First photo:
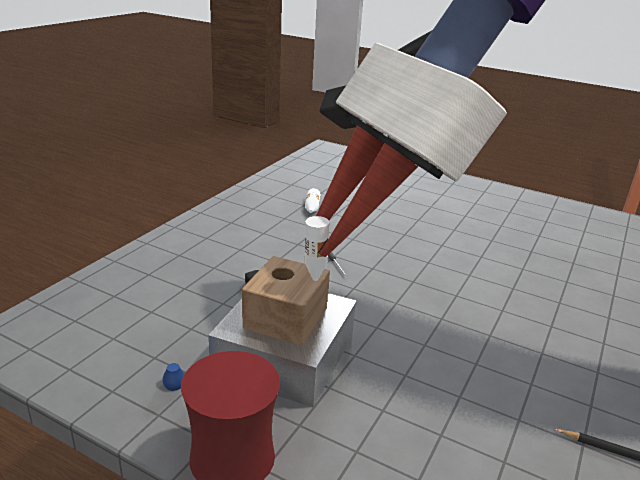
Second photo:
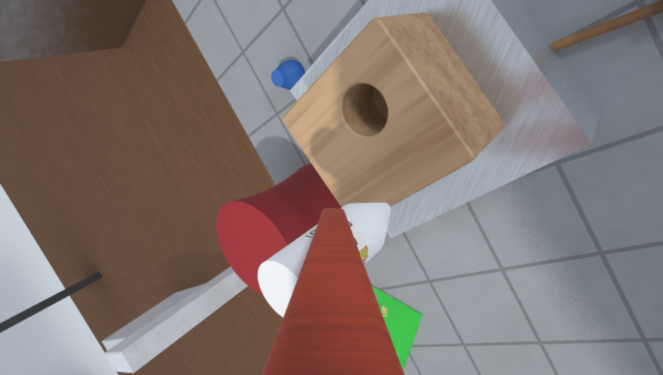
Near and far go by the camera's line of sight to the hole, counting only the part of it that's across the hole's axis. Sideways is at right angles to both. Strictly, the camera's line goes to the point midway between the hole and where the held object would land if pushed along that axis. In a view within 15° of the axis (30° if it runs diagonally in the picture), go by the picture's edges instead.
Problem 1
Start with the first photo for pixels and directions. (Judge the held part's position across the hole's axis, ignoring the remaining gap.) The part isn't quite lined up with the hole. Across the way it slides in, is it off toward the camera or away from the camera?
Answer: toward

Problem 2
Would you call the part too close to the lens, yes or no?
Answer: Yes

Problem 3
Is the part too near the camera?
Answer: Yes

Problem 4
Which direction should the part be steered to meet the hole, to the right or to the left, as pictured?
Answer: It should be steered to the left.

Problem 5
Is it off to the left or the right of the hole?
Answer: right

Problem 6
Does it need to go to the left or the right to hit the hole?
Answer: left
